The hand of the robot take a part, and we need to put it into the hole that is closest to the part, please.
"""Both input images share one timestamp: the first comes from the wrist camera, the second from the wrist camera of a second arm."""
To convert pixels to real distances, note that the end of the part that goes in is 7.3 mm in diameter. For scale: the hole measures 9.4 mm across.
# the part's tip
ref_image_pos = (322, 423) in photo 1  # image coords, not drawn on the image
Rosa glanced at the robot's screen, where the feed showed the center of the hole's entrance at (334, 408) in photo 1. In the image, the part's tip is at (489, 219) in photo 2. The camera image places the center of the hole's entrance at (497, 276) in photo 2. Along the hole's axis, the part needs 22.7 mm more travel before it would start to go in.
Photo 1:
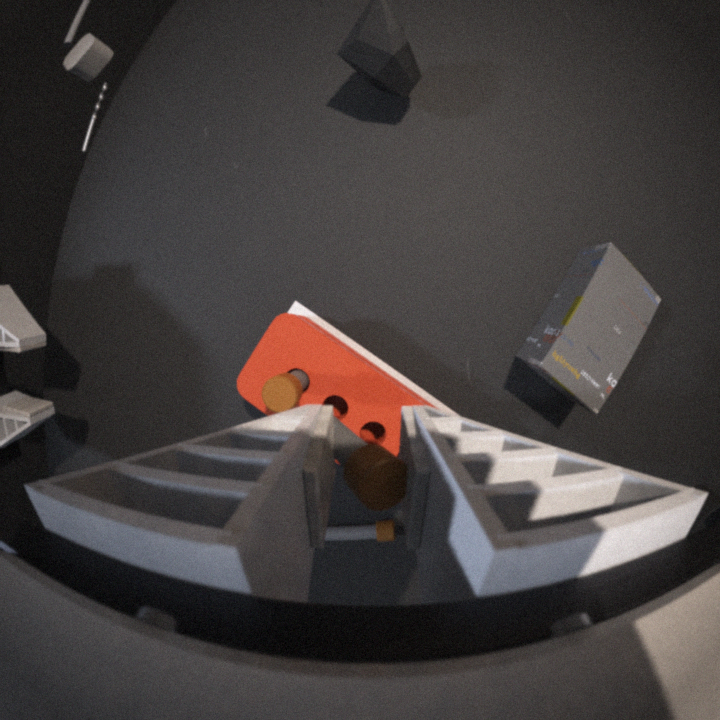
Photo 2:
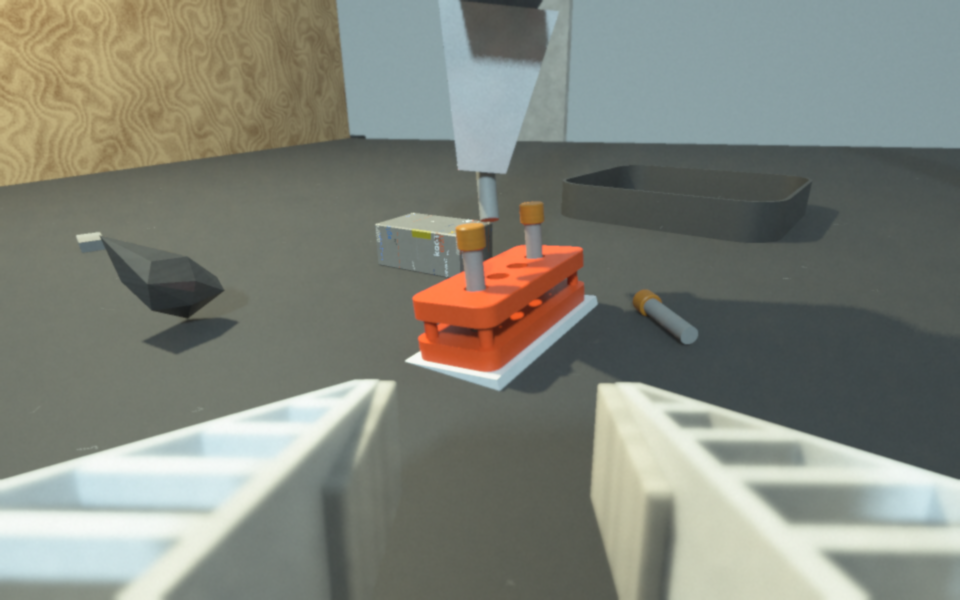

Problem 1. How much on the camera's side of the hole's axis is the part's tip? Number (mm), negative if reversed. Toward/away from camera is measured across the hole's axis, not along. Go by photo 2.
1.3

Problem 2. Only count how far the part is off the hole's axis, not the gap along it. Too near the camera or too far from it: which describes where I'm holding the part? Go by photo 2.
Too near the camera.

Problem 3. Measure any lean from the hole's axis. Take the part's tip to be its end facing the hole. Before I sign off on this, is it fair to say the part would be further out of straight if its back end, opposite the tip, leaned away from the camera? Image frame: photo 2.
Yes

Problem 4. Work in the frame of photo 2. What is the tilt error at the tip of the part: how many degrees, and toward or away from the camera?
24° toward the camera
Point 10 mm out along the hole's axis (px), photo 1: (331, 415)
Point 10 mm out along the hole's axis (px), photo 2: (495, 251)
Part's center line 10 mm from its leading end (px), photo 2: (487, 194)
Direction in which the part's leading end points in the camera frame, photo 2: [0.08, 0.99, -0.08]
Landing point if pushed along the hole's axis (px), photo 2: (494, 277)
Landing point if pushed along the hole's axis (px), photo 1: (331, 404)

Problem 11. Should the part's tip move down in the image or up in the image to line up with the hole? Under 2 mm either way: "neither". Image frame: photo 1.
neither

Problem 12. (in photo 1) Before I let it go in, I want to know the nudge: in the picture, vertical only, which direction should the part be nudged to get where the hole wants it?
Down

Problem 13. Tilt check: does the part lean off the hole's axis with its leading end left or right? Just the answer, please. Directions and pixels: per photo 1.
Left
